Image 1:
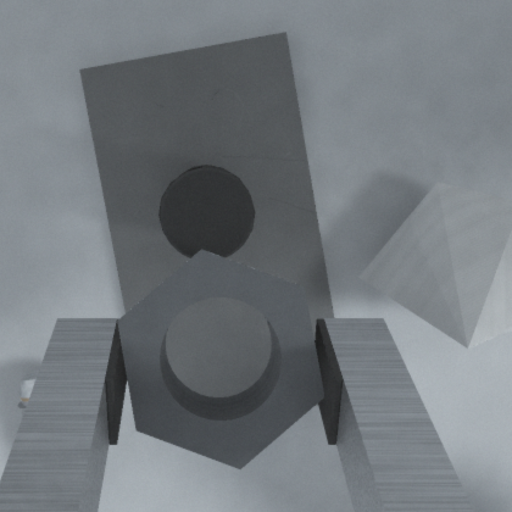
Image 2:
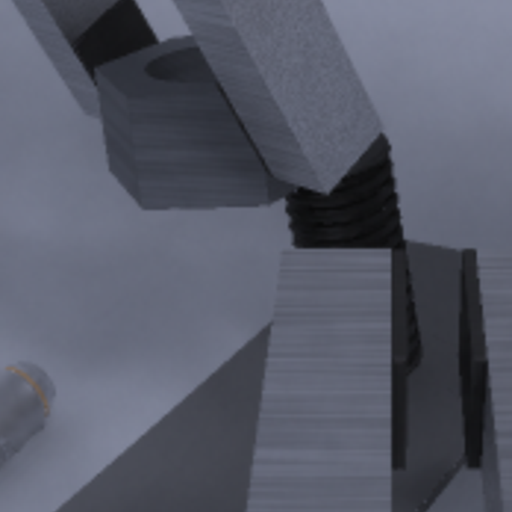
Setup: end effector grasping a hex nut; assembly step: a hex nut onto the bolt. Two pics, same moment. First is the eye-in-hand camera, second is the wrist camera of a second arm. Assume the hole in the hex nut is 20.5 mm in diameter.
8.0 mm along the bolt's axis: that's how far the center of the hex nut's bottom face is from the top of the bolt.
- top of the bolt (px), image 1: (207, 214)
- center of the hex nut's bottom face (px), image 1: (218, 343)
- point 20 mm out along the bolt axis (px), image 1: (209, 224)
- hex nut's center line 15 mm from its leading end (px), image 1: (220, 356)
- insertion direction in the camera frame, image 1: [0.00, -0.06, 1.00]
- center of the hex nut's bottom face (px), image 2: (224, 168)
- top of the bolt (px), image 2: (332, 147)
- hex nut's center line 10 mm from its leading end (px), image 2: (217, 106)
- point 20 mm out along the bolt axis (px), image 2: (312, 37)
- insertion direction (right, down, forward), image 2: [0.14, 0.93, 0.35]
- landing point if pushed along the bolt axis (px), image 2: (234, 213)
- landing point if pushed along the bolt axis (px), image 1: (217, 333)
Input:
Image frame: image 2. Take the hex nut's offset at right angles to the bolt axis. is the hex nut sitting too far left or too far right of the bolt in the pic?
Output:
too far left
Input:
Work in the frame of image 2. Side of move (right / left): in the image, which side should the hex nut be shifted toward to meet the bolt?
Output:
Right
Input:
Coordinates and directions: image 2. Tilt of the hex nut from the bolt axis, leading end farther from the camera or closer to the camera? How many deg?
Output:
closer, 5 deg
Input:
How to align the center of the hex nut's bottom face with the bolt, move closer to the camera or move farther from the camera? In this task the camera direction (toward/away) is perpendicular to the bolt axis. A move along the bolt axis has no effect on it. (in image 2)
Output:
farther
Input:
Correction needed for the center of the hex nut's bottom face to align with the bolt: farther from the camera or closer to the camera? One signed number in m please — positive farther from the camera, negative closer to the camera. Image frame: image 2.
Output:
0.017
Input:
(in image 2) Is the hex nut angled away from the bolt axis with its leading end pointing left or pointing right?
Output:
left
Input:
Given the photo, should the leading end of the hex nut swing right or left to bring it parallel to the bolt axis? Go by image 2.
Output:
right
